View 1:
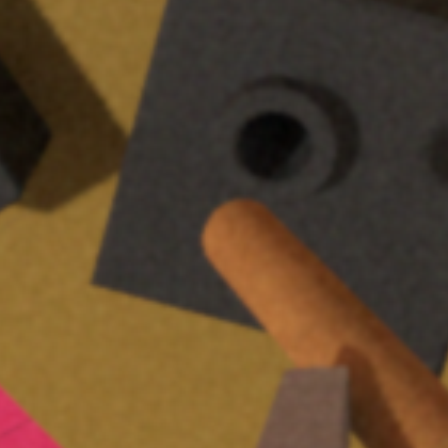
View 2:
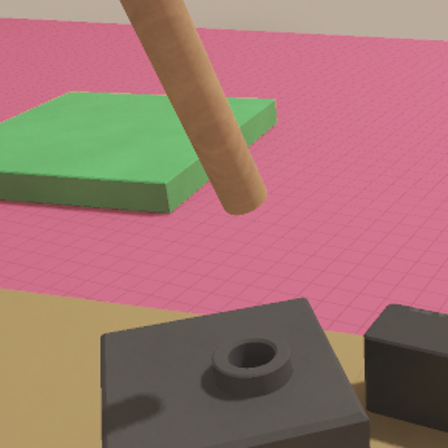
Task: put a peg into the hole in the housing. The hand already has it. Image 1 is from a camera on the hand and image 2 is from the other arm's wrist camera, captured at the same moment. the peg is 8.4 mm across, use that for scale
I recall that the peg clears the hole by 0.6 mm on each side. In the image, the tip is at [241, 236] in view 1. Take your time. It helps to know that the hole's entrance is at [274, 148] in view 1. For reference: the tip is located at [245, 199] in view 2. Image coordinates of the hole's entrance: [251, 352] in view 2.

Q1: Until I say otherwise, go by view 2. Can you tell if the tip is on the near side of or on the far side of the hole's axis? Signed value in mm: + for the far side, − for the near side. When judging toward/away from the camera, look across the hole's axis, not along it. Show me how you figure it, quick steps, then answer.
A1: View 2: tip at [245, 199], hole at [251, 352]
View 1: tip at [241, 236], hole at [274, 148]
Let g be the gap along the axis, d the offset away from view 2's camera, and s the offset to the right in view 2
s ≈ 2.2 mm
In view 2 it looks 27.4 mm out along the axis: 0.83 g + 0.55 d = 27.4
In view 1 it looks 10.1 mm out along the axis: 0.36 g + 0.91 d - 0.19 s = 10.1
Solving: g = 34.4 mm, d = -2.0 mm
Answer: -2.0

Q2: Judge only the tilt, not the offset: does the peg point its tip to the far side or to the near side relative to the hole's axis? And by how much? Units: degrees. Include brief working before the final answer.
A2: If it were straight, the peg would be seen about 68° from end-on
It's seen about 55° from end-on
Its rear end leans 68 - 55 = 13° to the near side, so its tip points to the far side
Answer: 13 degrees to the far side
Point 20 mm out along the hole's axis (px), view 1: [262, 209]
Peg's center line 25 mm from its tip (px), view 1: [306, 308]
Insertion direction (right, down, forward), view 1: [0.02, -0.30, 0.95]
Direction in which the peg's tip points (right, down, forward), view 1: [-0.32, -0.18, 0.93]
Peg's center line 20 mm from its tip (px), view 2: [202, 107]
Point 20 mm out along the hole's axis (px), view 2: [240, 265]
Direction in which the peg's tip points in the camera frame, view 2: [0.27, 0.70, 0.66]
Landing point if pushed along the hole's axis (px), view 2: [262, 356]
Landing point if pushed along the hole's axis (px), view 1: [264, 128]

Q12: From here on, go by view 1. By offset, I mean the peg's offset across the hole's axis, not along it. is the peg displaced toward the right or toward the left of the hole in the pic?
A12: toward the left
